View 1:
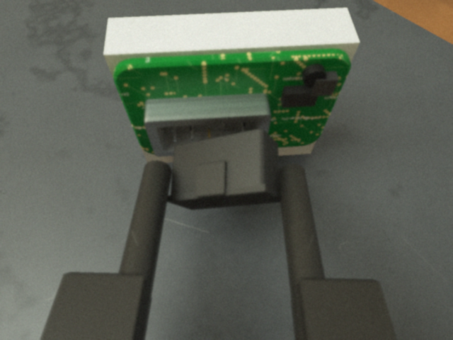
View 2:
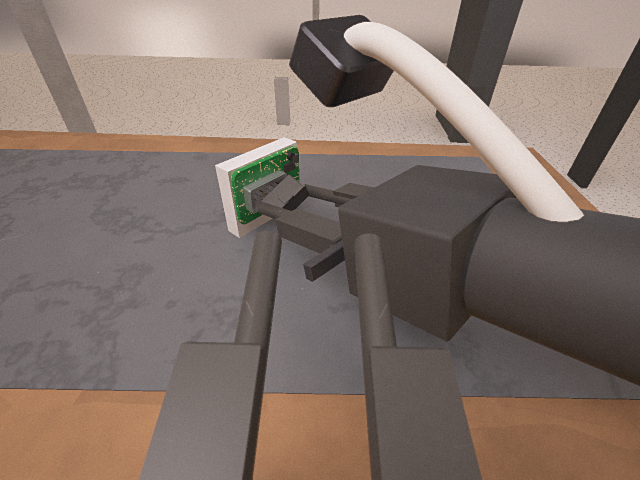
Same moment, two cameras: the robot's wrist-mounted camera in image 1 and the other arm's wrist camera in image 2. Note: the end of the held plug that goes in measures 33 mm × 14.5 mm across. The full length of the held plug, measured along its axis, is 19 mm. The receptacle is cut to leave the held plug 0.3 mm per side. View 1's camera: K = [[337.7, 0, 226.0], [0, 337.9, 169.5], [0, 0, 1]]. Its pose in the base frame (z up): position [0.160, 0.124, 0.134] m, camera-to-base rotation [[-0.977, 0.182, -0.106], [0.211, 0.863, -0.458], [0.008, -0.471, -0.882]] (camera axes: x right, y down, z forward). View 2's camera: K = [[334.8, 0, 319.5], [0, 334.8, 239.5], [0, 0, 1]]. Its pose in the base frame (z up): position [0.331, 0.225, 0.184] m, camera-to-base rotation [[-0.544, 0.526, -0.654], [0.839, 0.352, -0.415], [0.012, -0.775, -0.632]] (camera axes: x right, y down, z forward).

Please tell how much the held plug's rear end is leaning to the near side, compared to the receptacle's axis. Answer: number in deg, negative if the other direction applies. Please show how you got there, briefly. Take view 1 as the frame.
If it were straight, the held plug would be seen about 58° from end-on
It's seen about 68° from end-on
Its rear end leans 68 - 58 = 10° to the far side, so its leading end points to the near side
Answer: -10
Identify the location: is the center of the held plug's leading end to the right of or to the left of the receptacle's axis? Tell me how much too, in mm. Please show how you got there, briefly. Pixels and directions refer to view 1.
Leading end at [225, 145], receptacle at [209, 137]
Gap along the axis ≈ 3.6 mm
Pushed straight in, it lands at [224, 136]
Its miss has a component of 15.1 px right
Scale that way ≈ 2.94 px/mm
Offset = 15.1 / 2.94 = 5.1 mm
Answer: 5.1 mm right
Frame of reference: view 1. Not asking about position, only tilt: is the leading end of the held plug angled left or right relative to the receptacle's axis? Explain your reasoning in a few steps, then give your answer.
Leading end at [225, 145]
10 mm back along its center line: [224, 173]
If it were straight, that would be at [227, 171]
The difference has a component of 3.1 px left
At about 3.08 px/mm, that's 3.1 / 3.08 = 1.0 mm
Its rear end leans asin(1.0 / 10) = 6° that way, so its leading end points right
Answer: Right
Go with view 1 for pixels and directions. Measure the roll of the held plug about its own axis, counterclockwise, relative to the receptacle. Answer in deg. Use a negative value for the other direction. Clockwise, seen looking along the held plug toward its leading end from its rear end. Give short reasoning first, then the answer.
Across its leading end, its midline runs from [184, 152] to [271, 136]
Matched to the receptacle, that would run from [176, 143] to [274, 146]
So it's rolled about 29° counterclockwise
Answer: +29
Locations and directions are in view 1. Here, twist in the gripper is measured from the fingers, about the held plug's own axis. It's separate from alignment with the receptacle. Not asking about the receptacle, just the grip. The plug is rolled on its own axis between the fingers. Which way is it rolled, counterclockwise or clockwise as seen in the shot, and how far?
Counterclockwise, 29°
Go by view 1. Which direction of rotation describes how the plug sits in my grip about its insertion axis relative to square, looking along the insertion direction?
Counterclockwise
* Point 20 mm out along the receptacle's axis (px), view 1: [212, 190]
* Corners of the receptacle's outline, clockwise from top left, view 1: [155, 127], [260, 121], [256, 146], [163, 151]
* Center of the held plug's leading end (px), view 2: [277, 192]
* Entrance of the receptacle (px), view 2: [270, 193]
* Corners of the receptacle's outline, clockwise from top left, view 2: [253, 193], [284, 177], [285, 193], [255, 209]
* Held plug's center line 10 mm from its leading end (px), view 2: [285, 198]
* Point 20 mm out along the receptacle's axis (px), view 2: [287, 201]
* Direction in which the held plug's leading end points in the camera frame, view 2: [-0.68, -0.59, 0.44]
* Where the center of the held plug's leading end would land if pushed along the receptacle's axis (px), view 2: [274, 190]
